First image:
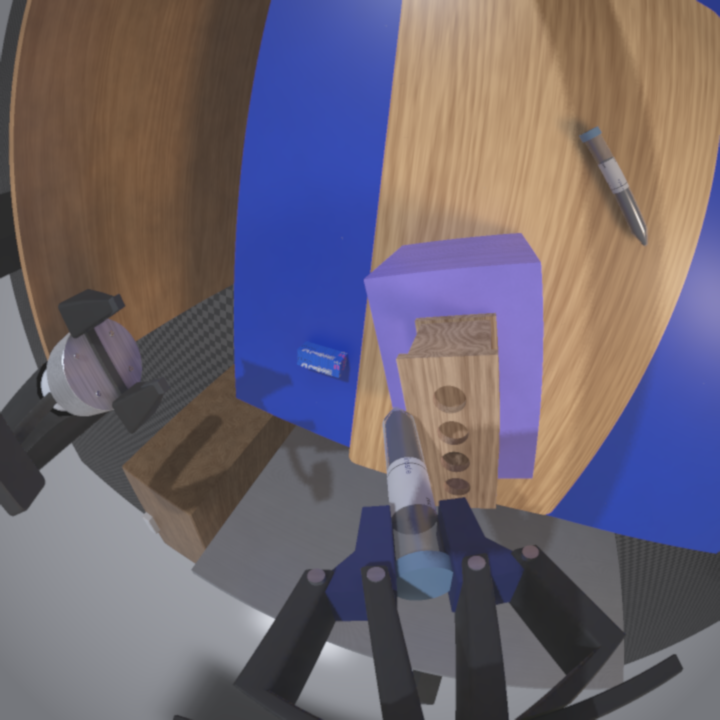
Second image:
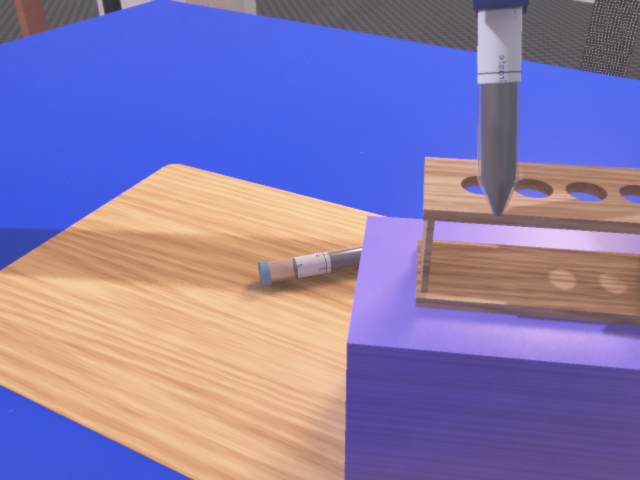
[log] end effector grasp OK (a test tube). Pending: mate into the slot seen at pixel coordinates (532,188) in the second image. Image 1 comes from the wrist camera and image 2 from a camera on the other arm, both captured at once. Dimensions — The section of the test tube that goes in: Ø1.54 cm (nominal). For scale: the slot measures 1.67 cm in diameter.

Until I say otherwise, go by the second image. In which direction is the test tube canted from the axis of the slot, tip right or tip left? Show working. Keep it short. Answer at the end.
Tip at (498, 215)
50 mm back along its center line: (499, 82)
If it were straight, that would be at (518, 91)
The difference has a component of 22.2 px left
At about 2.87 px/mm, that's 22.2 / 2.87 = 7.7 mm
Its rear end leans asin(7.7 / 50) = 9° that way, so its tip points right
=> right
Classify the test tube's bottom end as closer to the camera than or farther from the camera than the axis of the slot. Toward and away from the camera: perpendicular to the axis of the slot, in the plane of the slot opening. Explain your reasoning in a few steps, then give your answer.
The second image: tip at (498, 215), slot at (532, 188)
The first image: tip at (396, 409), slot at (452, 433)
Let g be the gap along the axis, d the offset away from the second image's camera, and s the offset to the right in the second image
s ≈ -11.5 mm
In the second image it looks -12.3 mm out along the axis: 0.89 g + 0.46 d + 0.01 s = -12.3
In the first image it looks -30.6 mm across the axis (right is positive): 1.0 d + 0.03 s = -30.6
Solving: g = 1.9 mm, d = -30.3 mm
=> closer
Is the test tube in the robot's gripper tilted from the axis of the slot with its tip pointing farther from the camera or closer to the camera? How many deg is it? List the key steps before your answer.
If it were straight, the test tube would be seen about 60° from end-on
It's seen about 79° from end-on
Its rear end leans 79 - 60 = 19° farther from the camera, so its tip points closer to the camera
=> 19° closer
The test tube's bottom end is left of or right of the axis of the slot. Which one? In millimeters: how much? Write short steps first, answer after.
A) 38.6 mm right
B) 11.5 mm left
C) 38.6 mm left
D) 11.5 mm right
Tip at (498, 215), slot at (532, 188)
Gap along the axis ≈ 2.1 mm
Pushed straight in, it lands at (497, 219)
Its miss has a component of 29.5 px left
Scale that way ≈ 2.56 px/mm
Offset = 29.5 / 2.56 = 11.5 mm
=> B
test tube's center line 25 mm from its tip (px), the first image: (400, 437)
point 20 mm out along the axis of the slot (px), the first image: (447, 460)
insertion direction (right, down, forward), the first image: [0.33, -0.49, 0.81]
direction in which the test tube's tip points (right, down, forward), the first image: [0.01, -0.36, 0.93]
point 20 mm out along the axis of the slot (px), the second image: (541, 144)
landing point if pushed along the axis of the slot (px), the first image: (397, 407)
